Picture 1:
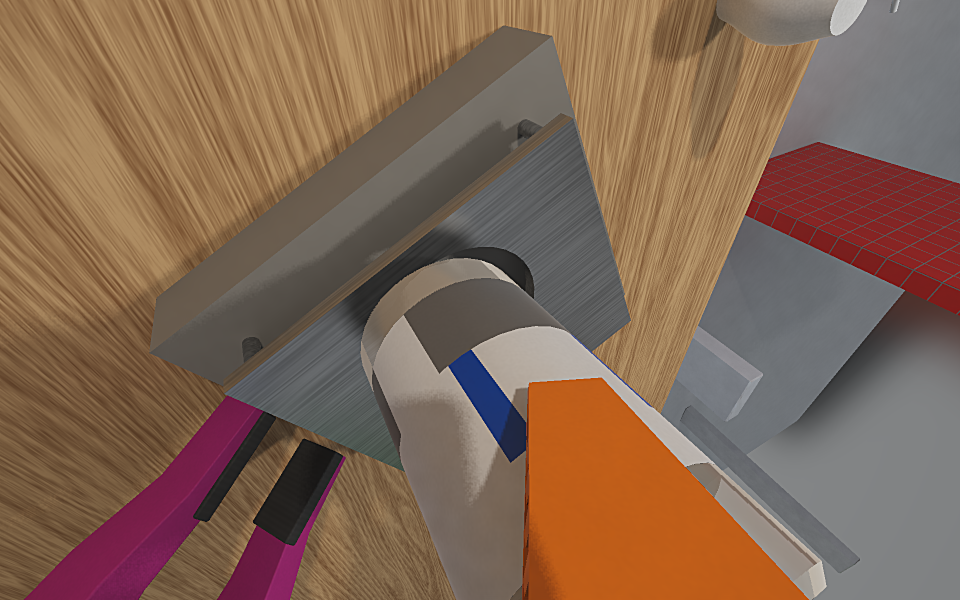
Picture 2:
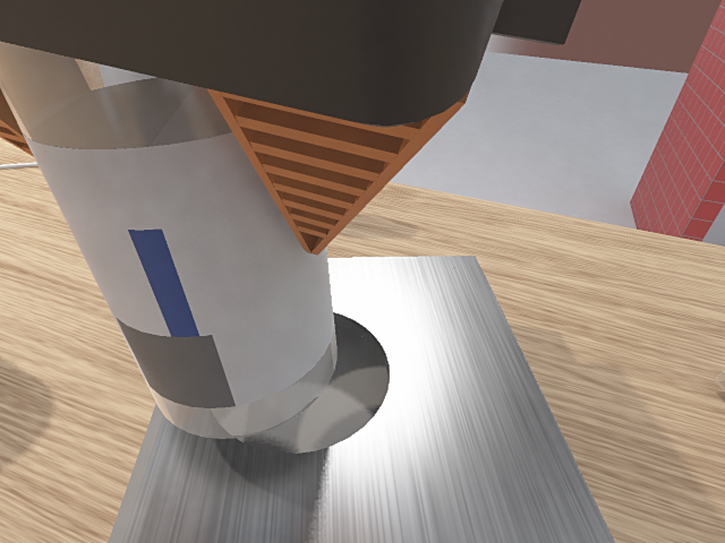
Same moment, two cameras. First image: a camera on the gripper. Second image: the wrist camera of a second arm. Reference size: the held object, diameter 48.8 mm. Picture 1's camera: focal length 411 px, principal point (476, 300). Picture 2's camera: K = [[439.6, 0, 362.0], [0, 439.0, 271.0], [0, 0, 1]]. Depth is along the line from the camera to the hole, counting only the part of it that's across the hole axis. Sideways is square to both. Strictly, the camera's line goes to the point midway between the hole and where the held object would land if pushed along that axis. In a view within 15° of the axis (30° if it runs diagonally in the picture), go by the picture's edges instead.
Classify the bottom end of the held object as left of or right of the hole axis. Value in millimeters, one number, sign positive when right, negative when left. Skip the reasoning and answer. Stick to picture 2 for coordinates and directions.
-14.0
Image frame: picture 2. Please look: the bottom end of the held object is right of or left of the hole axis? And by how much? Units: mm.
14.0 mm left
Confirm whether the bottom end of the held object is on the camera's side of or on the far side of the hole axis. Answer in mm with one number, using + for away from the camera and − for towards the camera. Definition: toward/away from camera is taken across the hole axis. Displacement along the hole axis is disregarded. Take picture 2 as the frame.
-3.8
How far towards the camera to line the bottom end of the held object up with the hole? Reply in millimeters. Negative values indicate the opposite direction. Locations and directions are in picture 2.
-3.8
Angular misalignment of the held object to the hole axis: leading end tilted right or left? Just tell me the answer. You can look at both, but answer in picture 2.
Right
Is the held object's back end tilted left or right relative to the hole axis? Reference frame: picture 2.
Left
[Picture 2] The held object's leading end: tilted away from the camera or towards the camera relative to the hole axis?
Towards
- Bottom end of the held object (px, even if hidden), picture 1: (443, 331)
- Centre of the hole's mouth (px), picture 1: (464, 320)
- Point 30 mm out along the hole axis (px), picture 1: (511, 384)
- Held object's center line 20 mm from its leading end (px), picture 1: (474, 375)
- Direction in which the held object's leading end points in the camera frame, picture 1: [-0.45, -0.51, 0.73]
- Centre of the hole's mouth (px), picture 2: (300, 369)
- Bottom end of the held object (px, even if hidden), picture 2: (249, 364)
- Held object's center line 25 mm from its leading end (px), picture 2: (230, 293)
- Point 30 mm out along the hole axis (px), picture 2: (294, 294)
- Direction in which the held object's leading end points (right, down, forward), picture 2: [0.04, 0.81, 0.59]
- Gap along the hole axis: 10.1 mm
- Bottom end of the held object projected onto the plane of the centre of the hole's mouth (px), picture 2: (253, 387)
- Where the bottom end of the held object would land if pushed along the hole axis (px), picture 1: (430, 310)
